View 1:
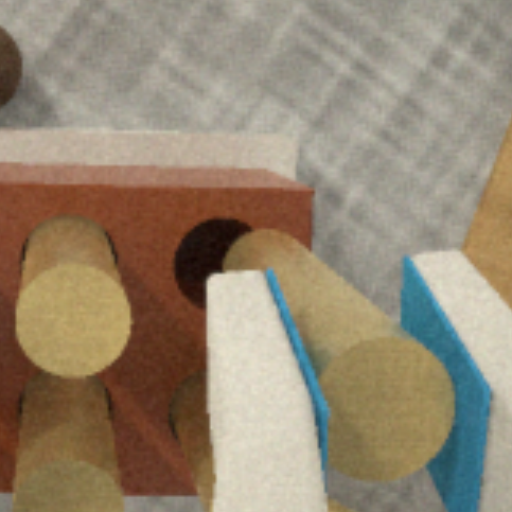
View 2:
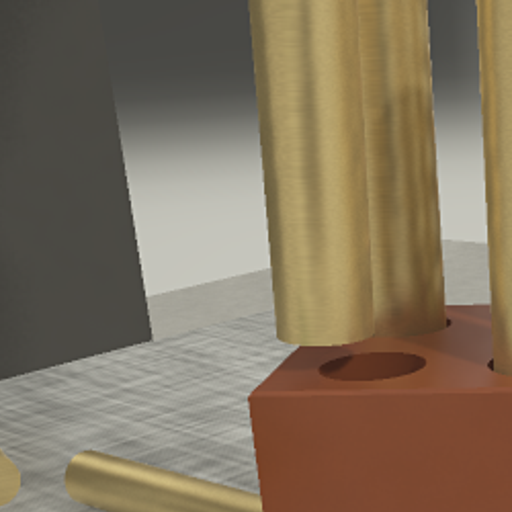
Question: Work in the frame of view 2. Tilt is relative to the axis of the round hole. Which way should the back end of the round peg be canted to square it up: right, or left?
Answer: It should be canted left.

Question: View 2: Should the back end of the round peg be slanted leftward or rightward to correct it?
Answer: It should be slanted leftward.

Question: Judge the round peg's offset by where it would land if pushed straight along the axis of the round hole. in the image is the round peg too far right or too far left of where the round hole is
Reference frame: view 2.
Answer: too far left

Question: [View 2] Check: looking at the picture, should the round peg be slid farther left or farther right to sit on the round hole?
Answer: Farther right

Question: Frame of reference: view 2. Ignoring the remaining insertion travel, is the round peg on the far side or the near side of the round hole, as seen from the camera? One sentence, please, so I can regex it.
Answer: It is on the far side.

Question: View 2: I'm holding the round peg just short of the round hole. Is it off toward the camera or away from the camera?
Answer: It's off away from the camera.
